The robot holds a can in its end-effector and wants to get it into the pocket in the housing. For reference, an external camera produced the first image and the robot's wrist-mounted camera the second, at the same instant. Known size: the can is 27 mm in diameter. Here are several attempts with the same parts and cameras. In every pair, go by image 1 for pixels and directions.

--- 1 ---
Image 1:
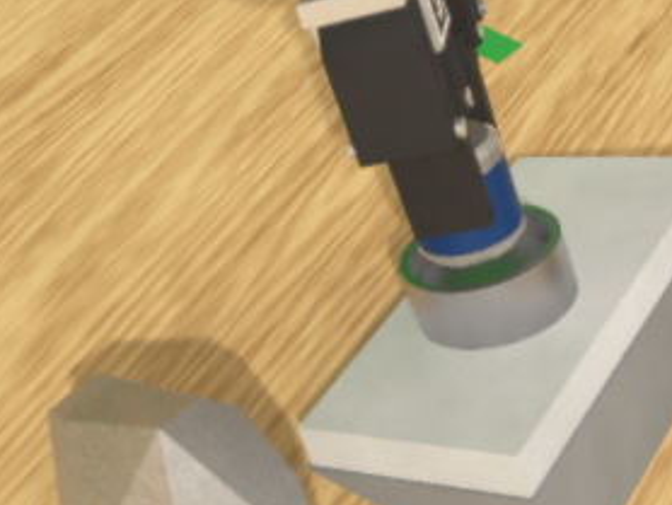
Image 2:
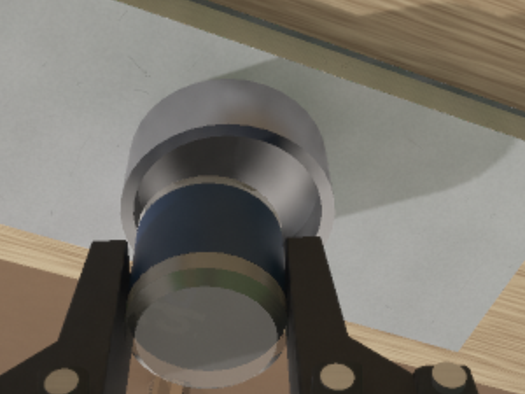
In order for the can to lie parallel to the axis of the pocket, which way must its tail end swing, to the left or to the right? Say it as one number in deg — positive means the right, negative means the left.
0

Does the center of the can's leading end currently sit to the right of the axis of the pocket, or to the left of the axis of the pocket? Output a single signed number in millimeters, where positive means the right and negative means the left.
-1
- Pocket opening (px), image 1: (478, 246)
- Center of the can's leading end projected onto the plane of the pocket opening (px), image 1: (478, 253)
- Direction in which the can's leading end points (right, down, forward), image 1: [0.36, 0.86, 0.36]
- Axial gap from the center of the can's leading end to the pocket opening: 4 mm

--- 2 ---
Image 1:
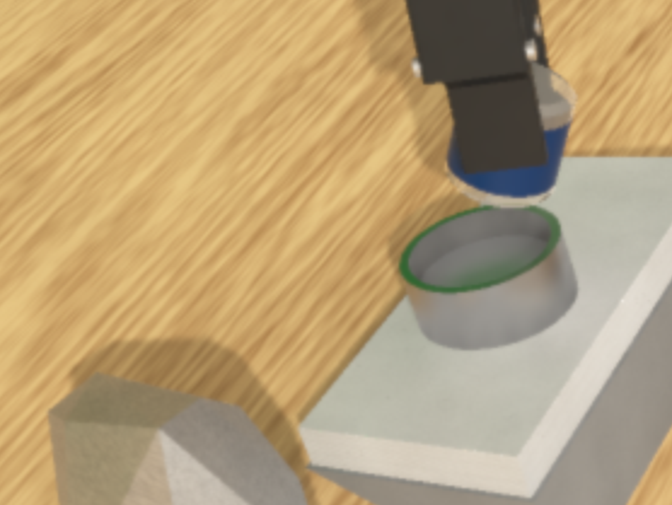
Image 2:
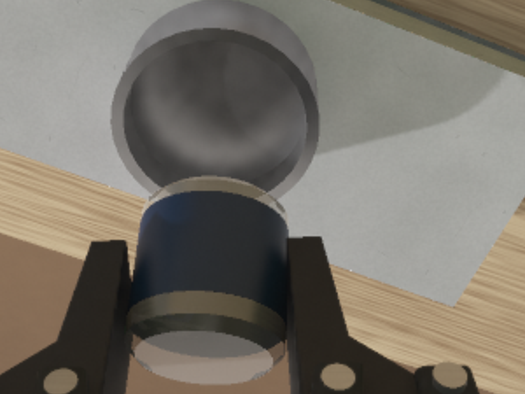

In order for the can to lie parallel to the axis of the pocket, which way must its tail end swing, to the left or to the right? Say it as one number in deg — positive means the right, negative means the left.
-25

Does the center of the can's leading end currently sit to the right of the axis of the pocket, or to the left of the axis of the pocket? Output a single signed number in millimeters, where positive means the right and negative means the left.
9
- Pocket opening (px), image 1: (478, 246)
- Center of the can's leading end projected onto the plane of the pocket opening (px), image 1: (515, 237)
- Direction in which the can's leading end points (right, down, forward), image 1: [-0.07, 0.86, 0.51]
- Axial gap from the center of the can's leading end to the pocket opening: 16 mm

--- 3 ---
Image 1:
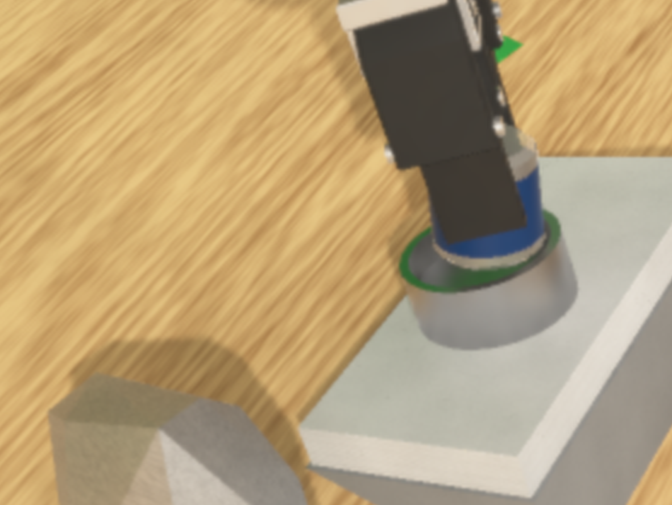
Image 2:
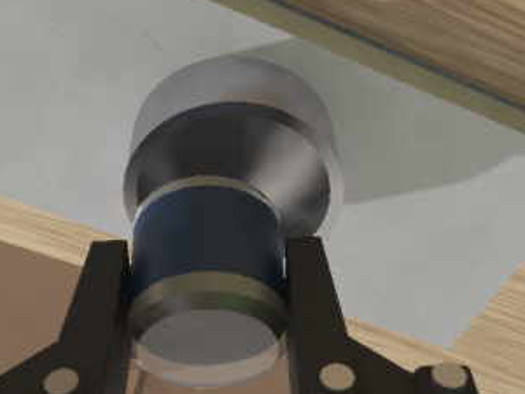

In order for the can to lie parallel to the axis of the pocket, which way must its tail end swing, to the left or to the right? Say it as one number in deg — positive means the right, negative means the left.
-10

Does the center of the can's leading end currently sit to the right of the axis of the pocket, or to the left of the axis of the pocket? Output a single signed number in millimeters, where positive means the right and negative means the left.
3
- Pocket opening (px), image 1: (478, 246)
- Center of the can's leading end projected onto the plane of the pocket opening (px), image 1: (491, 254)
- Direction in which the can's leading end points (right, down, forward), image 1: [0.18, 0.90, 0.39]
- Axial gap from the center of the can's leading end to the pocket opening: 2 mm
